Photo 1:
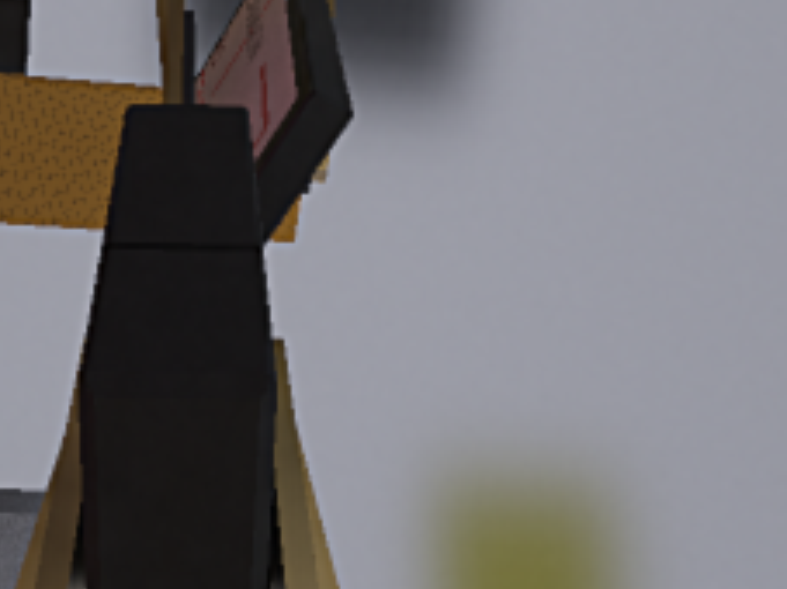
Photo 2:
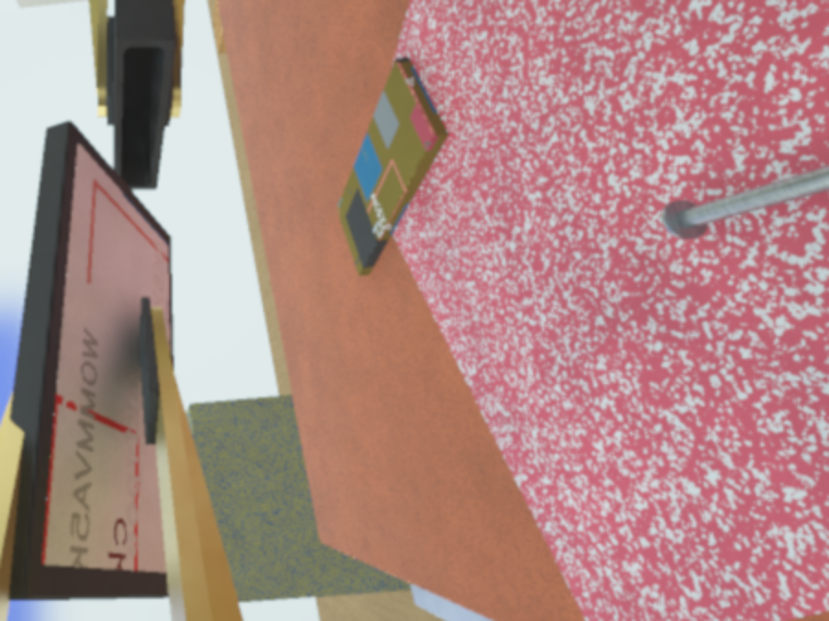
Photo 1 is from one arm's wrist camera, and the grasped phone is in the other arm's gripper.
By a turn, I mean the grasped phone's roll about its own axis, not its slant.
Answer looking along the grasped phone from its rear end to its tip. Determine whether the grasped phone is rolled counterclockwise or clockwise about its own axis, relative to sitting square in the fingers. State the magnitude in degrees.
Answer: Counterclockwise, 29°

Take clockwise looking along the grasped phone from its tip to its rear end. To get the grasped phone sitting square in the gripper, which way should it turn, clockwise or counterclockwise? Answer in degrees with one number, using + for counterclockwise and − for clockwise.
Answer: 29

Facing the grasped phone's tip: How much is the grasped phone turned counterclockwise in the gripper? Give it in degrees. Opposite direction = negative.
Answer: -29
